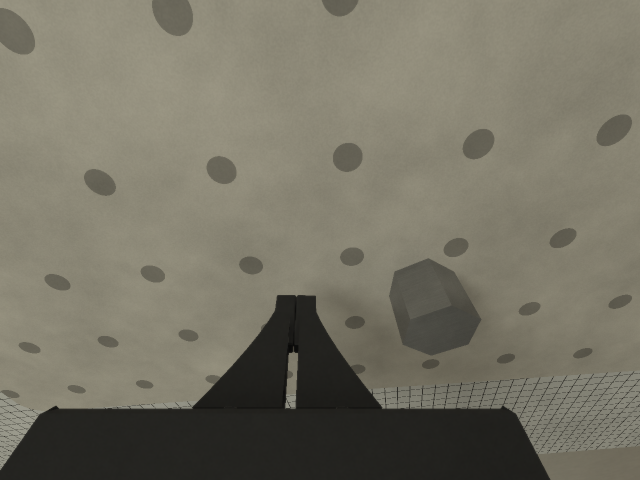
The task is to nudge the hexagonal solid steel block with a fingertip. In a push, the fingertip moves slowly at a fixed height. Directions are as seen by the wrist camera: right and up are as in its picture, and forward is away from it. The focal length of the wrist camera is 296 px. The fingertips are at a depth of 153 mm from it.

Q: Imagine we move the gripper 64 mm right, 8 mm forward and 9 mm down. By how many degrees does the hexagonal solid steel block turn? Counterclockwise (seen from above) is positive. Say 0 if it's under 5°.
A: 0

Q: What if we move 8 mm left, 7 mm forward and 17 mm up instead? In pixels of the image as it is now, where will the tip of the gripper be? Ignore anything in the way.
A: [282, 265]

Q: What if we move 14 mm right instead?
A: [322, 299]

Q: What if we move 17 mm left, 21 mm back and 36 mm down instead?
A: [255, 390]

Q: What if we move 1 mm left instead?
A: [293, 299]
